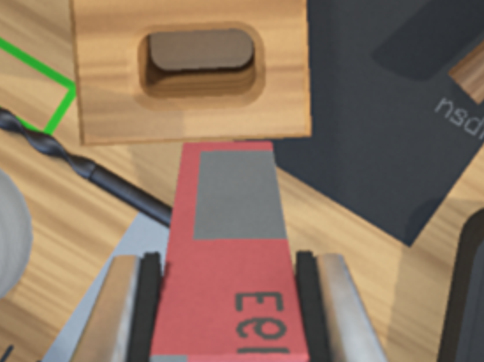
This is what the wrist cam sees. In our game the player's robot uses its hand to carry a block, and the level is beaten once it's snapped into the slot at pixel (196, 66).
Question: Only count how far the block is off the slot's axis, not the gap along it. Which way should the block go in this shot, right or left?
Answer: It should go left.
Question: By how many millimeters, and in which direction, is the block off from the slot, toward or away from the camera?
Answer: 13.3 mm away from the camera
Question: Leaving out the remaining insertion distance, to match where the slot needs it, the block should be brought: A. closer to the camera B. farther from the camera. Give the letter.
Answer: A
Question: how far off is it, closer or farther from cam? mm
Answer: farther, 13.3 mm
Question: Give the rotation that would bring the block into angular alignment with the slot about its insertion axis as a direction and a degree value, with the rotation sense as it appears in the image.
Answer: anticlockwise 3 deg
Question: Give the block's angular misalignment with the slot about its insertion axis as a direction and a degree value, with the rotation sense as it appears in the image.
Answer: clockwise 3 deg
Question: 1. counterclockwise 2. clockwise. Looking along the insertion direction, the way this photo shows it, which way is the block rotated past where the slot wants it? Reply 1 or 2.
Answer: 2
